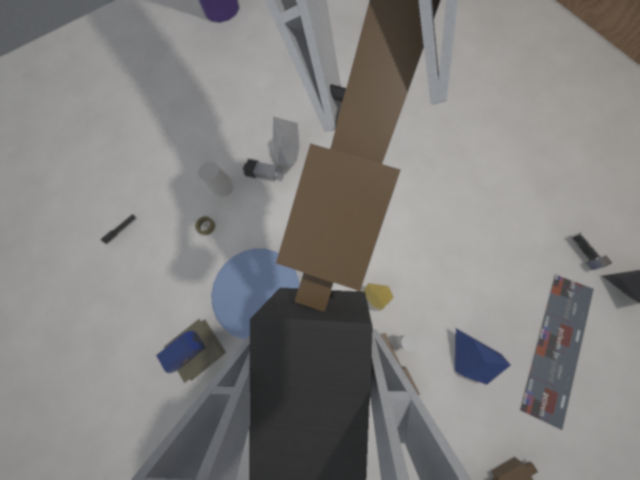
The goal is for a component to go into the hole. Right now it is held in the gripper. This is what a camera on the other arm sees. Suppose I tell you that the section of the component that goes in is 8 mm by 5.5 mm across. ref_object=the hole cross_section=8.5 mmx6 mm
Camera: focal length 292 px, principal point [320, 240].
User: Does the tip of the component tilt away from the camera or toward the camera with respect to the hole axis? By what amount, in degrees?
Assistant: 3 deg away

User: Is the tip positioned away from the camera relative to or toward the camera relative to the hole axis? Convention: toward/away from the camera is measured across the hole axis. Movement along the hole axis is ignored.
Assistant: Toward

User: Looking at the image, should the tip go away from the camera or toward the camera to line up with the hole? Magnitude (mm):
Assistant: 12.9 mm away

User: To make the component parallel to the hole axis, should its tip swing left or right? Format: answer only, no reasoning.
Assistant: Right

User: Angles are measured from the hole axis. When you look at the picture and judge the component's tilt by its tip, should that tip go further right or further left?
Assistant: The tip should go further right.

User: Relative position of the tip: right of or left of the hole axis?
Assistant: Left

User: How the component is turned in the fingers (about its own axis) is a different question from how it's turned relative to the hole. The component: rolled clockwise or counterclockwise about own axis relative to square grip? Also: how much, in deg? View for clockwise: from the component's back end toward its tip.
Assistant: 20 deg counterclockwise
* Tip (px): [311, 303]
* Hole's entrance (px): [318, 294]
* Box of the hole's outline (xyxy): [303, 291, 333, 298]
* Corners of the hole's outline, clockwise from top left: [306, 291], [333, 292], [332, 298], [303, 296]
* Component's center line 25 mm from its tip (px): [339, 211]
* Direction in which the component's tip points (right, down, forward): [-0.29, 0.95, 0.14]
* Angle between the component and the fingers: 32 deg
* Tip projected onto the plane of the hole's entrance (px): [310, 308]
